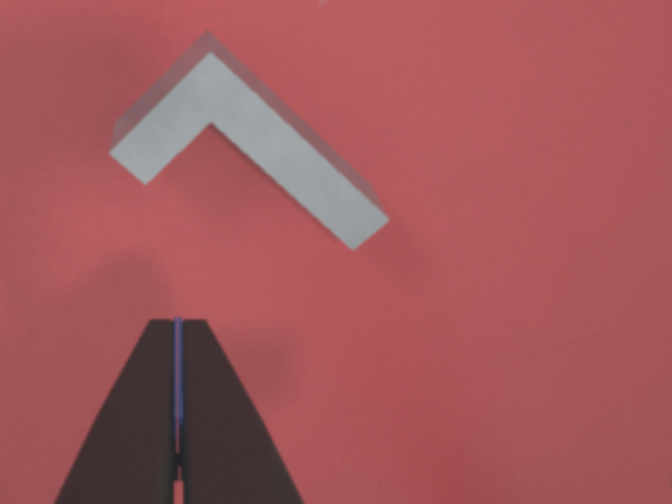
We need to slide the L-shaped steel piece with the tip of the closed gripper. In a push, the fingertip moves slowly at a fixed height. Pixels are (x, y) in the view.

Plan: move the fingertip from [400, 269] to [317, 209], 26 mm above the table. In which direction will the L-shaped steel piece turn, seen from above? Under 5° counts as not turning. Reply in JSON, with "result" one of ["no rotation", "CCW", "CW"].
{"result": "no rotation"}
